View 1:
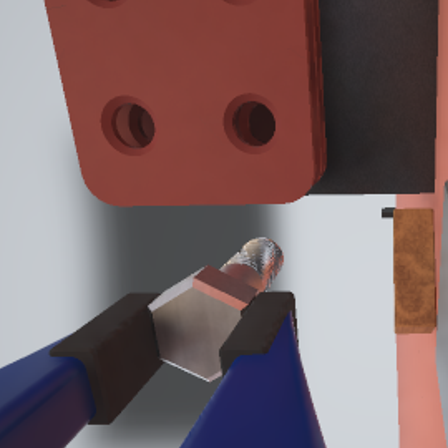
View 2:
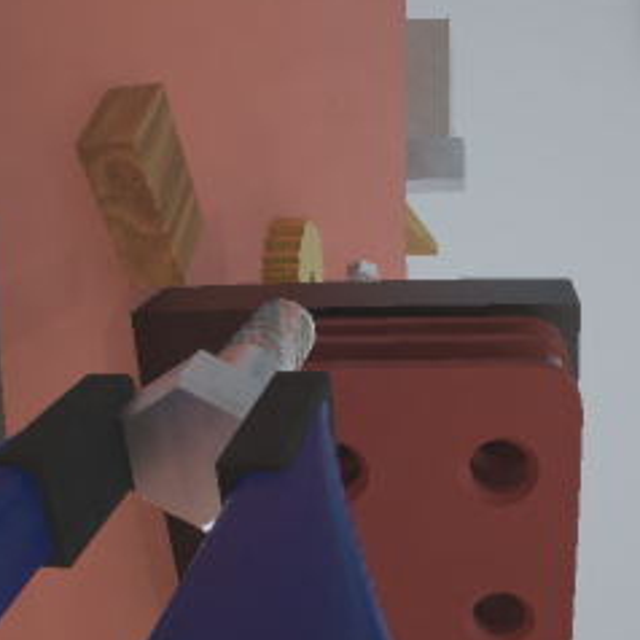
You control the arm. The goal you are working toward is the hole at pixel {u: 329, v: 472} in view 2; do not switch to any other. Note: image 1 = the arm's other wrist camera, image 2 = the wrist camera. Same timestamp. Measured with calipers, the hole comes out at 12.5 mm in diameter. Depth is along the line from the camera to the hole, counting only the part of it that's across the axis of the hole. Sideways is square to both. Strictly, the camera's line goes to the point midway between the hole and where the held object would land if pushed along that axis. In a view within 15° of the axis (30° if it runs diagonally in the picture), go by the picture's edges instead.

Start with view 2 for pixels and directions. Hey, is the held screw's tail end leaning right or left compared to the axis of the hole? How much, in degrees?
0°
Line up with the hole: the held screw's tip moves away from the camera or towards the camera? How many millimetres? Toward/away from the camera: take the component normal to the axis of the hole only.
away, 29.0 mm
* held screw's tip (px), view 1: (263, 257)
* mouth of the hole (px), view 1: (252, 124)
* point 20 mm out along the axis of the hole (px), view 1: (232, 126)
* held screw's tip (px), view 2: (283, 330)
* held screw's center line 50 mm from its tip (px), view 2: (195, 451)
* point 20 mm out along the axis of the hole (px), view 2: (312, 520)
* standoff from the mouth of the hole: 14.2 mm
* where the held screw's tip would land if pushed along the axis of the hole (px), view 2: (300, 308)
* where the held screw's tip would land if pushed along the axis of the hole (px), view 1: (273, 244)
